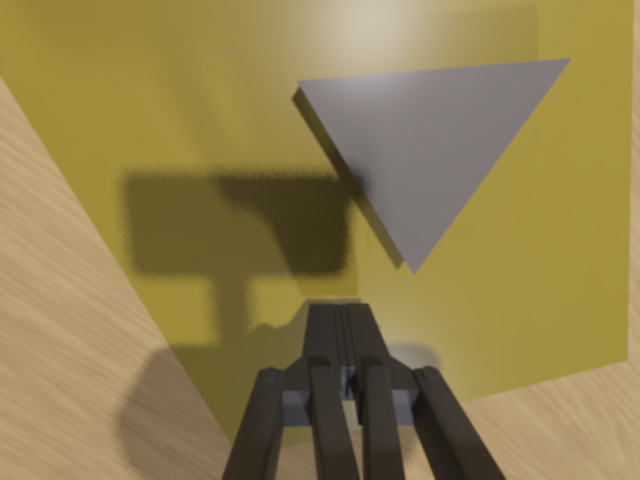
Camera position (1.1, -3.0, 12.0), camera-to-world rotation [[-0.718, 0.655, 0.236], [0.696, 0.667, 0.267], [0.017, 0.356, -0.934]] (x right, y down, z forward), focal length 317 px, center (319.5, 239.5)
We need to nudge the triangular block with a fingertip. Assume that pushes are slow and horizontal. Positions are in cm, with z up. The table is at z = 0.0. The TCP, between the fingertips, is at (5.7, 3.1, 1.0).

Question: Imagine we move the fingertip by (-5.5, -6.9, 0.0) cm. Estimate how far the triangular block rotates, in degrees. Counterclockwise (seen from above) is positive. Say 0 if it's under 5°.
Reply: -21

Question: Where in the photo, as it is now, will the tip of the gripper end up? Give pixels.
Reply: (317, 80)

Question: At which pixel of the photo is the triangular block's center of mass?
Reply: (418, 147)

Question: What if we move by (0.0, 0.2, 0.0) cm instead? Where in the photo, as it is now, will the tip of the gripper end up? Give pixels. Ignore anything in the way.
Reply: (342, 320)

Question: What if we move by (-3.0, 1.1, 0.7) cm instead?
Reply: (418, 296)

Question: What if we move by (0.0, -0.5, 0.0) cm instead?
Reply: (329, 309)

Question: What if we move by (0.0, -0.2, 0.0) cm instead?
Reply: (336, 314)
